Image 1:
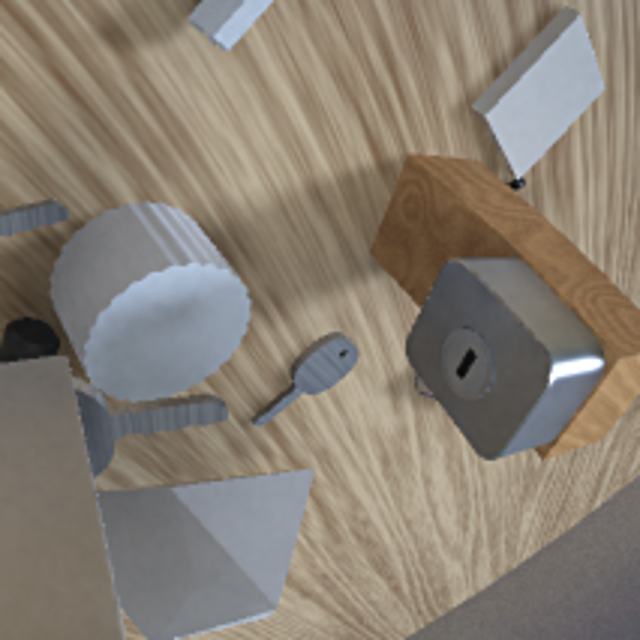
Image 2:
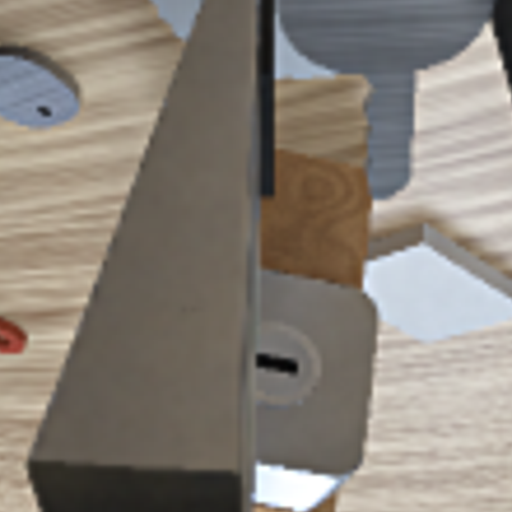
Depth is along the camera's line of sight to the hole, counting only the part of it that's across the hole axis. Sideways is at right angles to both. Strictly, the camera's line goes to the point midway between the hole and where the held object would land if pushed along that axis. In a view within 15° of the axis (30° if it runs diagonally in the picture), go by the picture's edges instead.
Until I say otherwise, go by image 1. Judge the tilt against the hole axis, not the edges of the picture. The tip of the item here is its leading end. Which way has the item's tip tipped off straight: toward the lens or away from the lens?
Toward the lens, by 21°.

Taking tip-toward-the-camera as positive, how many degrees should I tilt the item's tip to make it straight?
-21 degrees

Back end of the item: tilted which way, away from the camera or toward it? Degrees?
Away from the camera, 21°
